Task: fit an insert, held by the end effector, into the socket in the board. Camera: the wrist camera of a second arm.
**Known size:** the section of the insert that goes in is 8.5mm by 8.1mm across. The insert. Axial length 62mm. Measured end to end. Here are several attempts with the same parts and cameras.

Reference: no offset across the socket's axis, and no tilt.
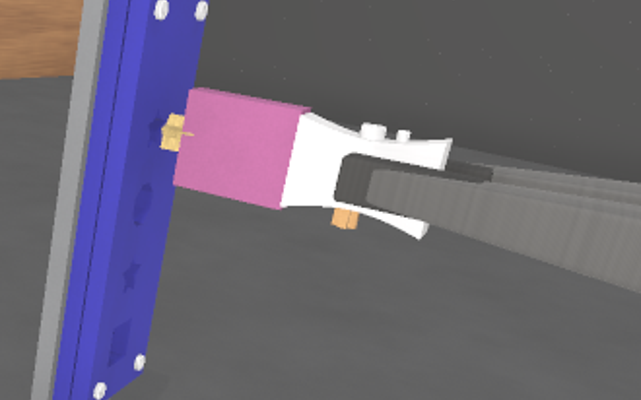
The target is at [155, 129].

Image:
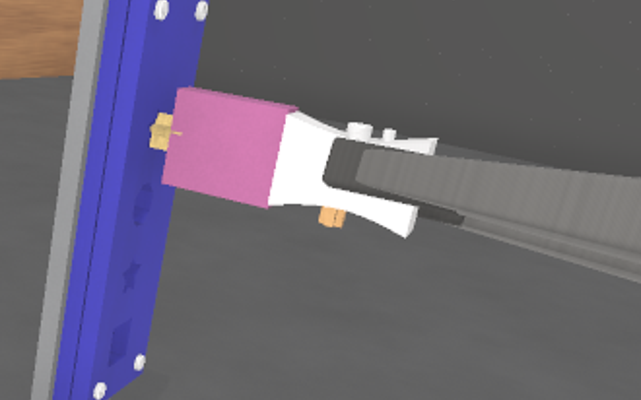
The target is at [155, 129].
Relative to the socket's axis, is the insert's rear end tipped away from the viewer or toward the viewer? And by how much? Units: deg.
0°
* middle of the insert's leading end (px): [155, 130]

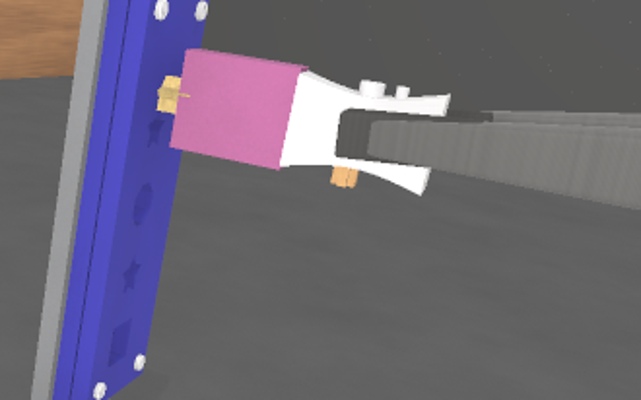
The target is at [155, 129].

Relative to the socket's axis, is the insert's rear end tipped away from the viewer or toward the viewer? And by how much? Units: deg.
away, 3°
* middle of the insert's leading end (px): [162, 93]

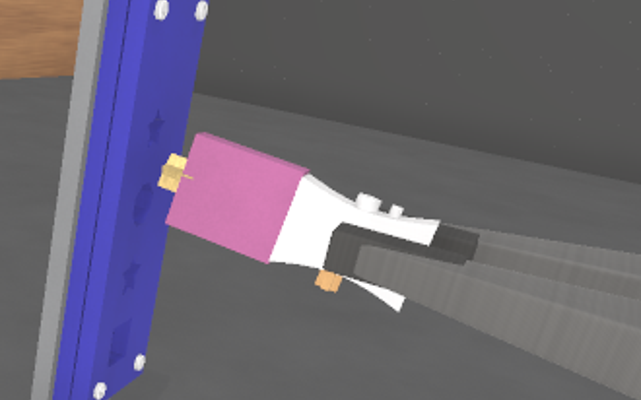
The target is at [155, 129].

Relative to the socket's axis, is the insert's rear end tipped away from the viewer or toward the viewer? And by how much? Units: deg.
away, 5°
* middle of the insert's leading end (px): [165, 170]

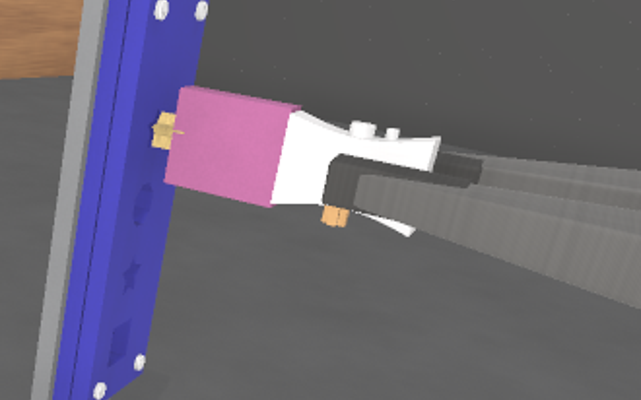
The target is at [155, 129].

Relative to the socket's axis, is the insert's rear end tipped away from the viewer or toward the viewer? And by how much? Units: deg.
0°
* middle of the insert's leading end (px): [158, 130]
